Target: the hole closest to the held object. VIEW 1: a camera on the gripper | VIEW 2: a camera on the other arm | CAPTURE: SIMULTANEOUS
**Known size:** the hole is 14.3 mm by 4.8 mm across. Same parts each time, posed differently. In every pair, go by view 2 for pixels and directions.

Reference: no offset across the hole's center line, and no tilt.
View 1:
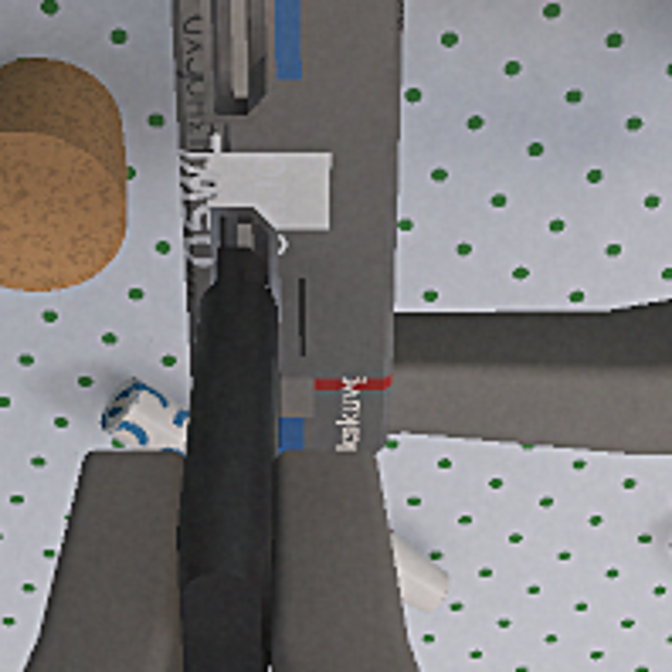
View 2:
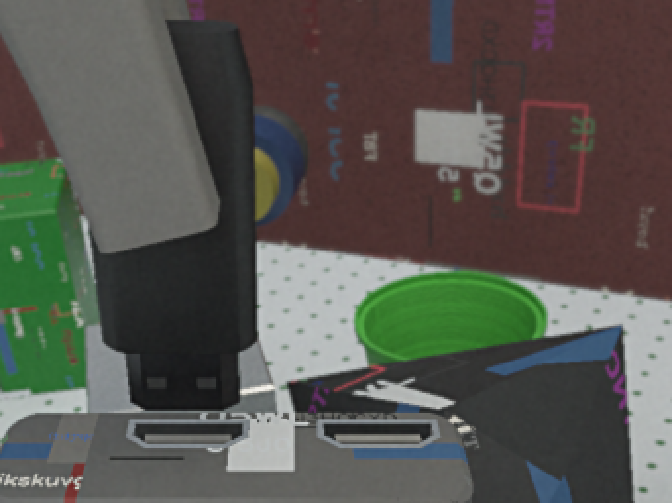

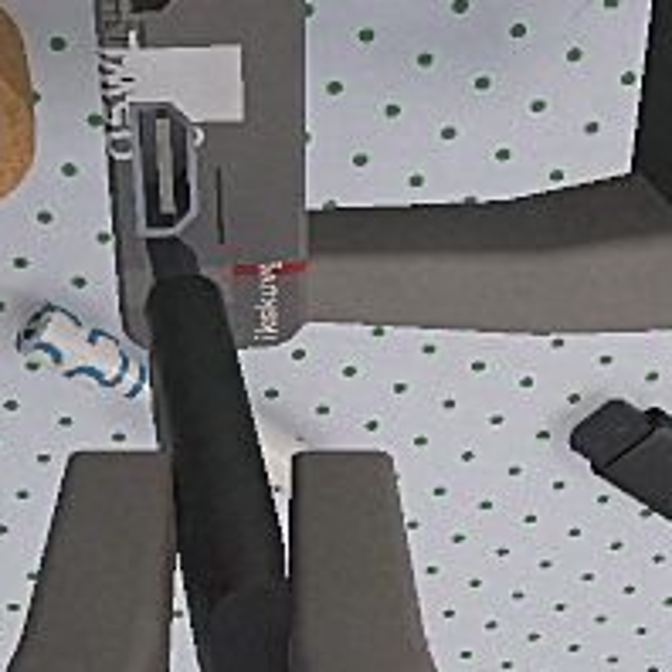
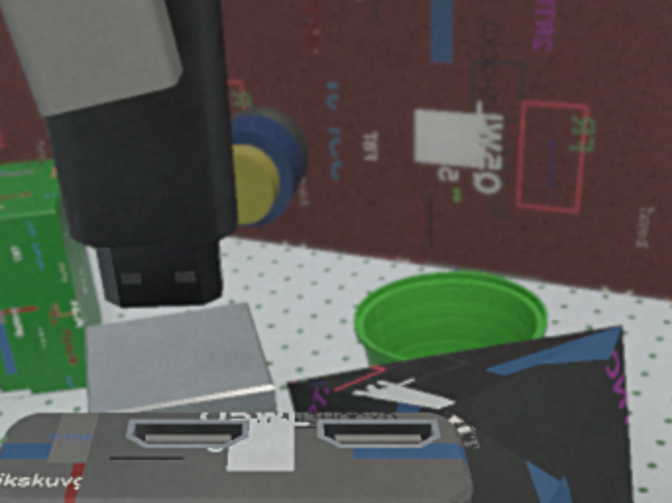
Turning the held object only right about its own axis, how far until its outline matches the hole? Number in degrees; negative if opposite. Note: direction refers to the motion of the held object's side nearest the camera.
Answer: 0.1
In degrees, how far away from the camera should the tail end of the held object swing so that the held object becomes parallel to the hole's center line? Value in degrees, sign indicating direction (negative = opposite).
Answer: 6.3
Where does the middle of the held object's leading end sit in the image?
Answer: (164, 298)
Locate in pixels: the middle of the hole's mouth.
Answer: (187, 433)
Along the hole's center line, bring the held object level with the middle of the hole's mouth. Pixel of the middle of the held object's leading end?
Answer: (175, 435)
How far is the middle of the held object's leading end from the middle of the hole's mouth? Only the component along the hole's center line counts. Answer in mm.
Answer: 19.8 mm

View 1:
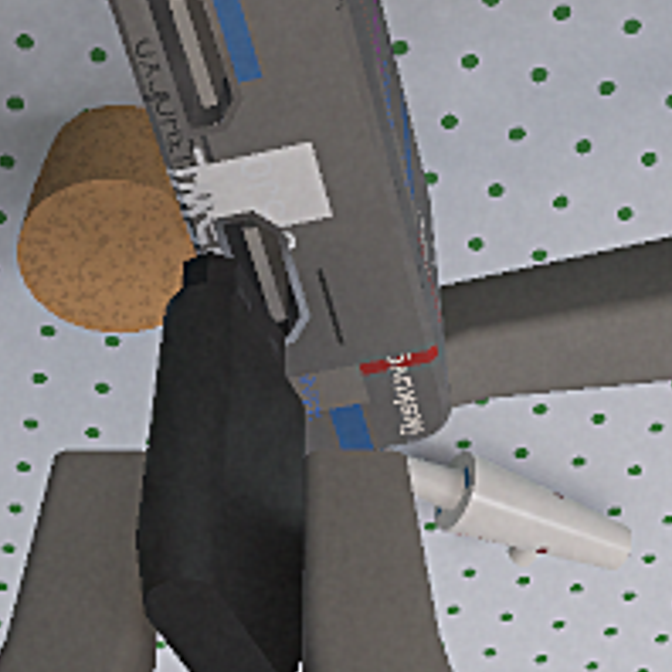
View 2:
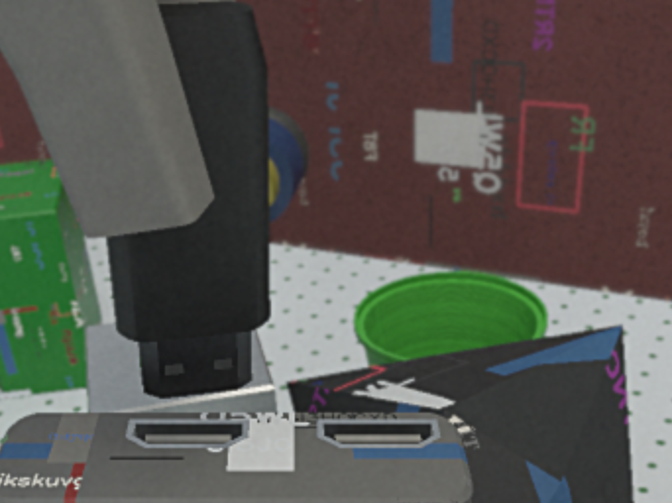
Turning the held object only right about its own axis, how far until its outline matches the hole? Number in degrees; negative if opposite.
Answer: -12.5
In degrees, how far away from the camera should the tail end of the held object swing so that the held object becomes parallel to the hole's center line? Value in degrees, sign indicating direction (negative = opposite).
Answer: 0.0
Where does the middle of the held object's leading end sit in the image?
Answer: (198, 386)
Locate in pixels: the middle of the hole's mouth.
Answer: (187, 433)
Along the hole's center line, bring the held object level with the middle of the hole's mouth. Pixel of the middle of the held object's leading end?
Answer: (200, 425)
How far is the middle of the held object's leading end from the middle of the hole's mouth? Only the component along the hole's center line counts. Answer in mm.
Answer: 6.0 mm
